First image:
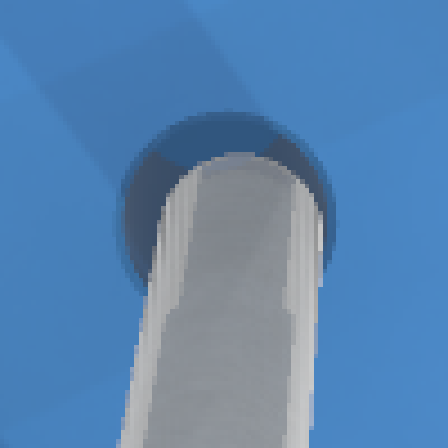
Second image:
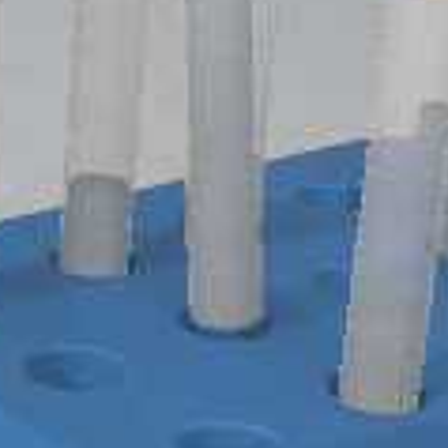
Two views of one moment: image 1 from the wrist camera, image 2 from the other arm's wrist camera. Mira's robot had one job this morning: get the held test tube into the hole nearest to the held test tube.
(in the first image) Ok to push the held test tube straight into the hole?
No. Swing the held test tube's back end 4° right and 6° up in the image, pivoting on its tip. Shift the held test tube 0.0009 m left. Then guide it straight in.
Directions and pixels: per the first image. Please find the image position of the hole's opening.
[225, 223]
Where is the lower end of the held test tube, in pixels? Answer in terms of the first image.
[241, 228]
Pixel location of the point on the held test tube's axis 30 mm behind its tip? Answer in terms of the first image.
[217, 425]
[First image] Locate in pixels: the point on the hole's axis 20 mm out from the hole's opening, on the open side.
[234, 306]
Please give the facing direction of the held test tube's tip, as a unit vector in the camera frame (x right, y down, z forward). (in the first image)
[0.07, -0.50, 0.86]
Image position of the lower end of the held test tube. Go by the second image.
[226, 318]
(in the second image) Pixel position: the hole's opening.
[226, 320]
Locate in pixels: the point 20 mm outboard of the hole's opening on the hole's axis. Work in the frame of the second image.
[242, 165]
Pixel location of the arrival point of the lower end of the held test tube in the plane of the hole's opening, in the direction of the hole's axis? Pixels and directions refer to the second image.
[226, 323]
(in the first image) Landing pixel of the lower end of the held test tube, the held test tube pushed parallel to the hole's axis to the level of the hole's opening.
[241, 225]
